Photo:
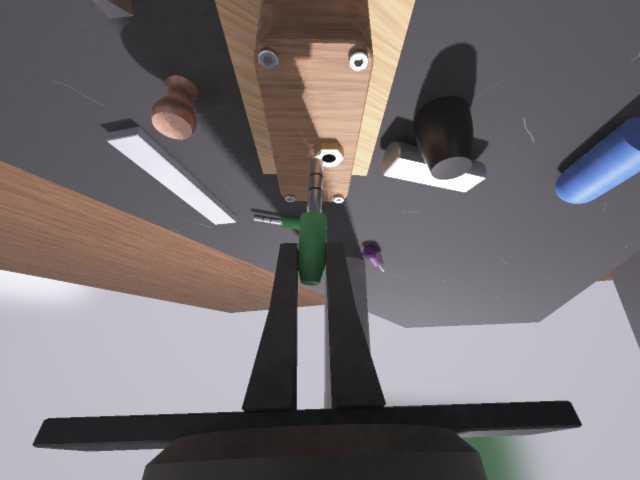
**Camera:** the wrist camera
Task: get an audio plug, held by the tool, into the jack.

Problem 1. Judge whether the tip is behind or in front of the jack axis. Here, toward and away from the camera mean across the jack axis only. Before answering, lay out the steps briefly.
Tip at [317, 160], jack at [329, 158]
Gap along the axis ≈ 2.4 mm
Pushed straight in, it lands at [317, 156]
Its miss has a component of 1.9 px toward the viewer
Scale that way ≈ 1.36 px/mm
Offset = 1.9 / 1.36 = 1.4 mm
Answer: In front
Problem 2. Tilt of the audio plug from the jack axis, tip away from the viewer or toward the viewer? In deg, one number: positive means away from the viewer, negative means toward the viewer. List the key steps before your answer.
If it were straight, the audio plug would be seen about 52° from end-on
It's seen about 52° from end-on
Its tail end leans 52 - 52 = 0°
Answer: 0
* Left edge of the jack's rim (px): [321, 158]
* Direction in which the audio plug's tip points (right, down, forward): [0.04, -0.92, 0.38]
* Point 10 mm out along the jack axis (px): [329, 176]
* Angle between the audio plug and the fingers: 16°
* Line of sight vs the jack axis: 52°
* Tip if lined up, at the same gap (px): [329, 162]
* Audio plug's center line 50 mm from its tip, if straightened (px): [315, 261]
